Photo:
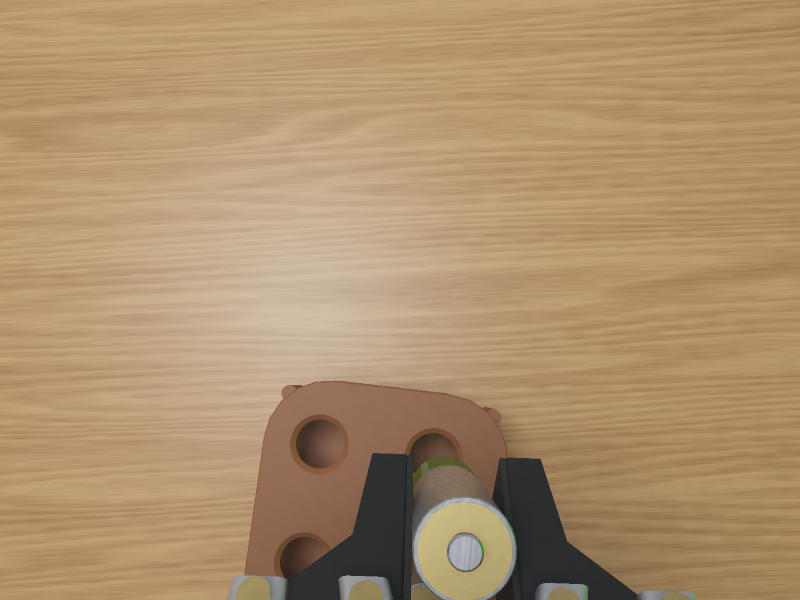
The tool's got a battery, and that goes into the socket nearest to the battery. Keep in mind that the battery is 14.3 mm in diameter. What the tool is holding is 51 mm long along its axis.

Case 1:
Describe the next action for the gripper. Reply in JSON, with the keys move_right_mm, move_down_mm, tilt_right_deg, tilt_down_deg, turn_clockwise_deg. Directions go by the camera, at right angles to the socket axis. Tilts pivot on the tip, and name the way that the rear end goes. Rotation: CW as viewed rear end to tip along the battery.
{"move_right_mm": 0.0, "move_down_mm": -0.1, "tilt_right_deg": 0, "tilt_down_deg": 0, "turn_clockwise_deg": 0}
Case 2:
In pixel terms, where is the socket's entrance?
(433, 458)
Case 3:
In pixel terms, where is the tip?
(444, 489)
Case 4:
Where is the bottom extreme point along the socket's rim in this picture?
(433, 483)
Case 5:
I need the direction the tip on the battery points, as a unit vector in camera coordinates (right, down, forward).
[0.01, 0.13, 0.99]
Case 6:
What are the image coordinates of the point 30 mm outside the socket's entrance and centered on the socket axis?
(438, 471)
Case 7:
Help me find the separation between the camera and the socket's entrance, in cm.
20.0 cm
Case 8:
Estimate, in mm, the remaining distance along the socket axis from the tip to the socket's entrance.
Hard to tell from nearly end-on: roughly 50 to 71 mm. A look from the side would help.
